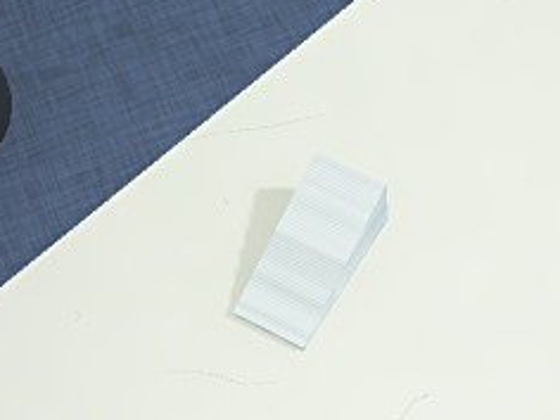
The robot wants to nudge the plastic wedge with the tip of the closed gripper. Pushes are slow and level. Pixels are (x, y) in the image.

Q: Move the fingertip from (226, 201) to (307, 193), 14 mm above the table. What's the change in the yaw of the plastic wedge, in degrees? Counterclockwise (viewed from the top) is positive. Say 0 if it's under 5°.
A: -27
